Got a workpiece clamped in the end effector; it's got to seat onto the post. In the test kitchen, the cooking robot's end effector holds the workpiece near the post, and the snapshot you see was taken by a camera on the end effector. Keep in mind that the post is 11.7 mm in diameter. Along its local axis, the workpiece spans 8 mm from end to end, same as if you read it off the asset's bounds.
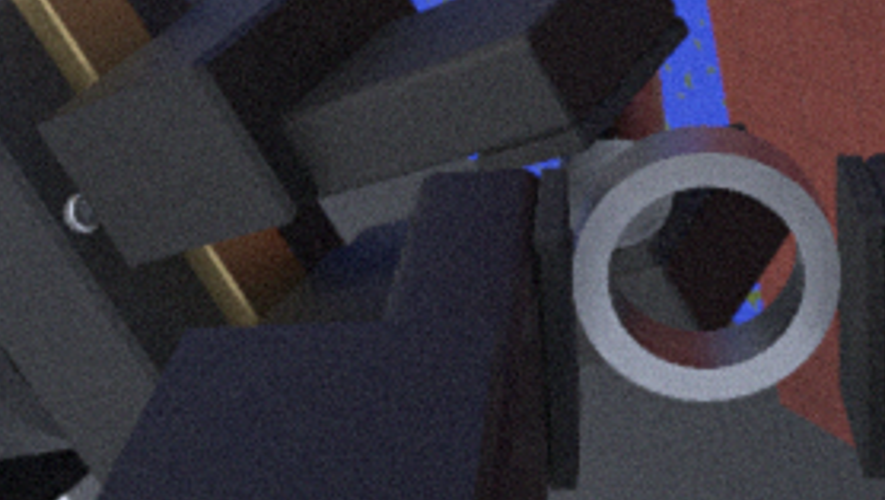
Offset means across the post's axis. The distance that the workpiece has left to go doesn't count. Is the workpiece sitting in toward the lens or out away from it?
out
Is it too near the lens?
No
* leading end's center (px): (701, 244)
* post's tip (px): (614, 193)
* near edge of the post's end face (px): (610, 139)
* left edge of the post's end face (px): (557, 197)
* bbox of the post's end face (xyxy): [557, 139, 672, 247]
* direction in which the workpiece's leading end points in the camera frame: [0.02, -0.24, 0.97]
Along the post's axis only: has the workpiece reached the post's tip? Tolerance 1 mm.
no
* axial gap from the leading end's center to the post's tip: 9.5 mm
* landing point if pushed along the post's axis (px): (696, 206)
